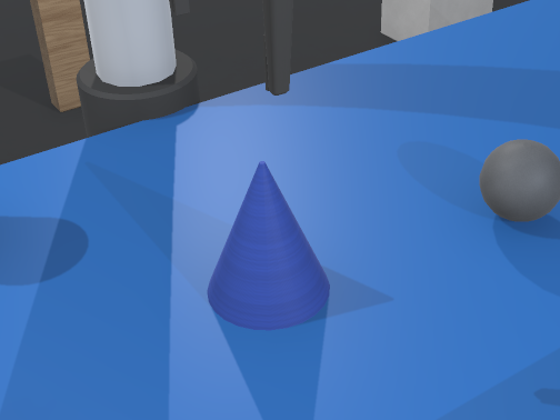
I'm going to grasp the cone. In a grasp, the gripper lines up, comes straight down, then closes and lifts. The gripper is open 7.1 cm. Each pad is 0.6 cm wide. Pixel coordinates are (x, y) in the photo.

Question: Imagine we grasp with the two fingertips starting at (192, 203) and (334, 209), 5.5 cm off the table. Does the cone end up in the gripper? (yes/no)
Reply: yes
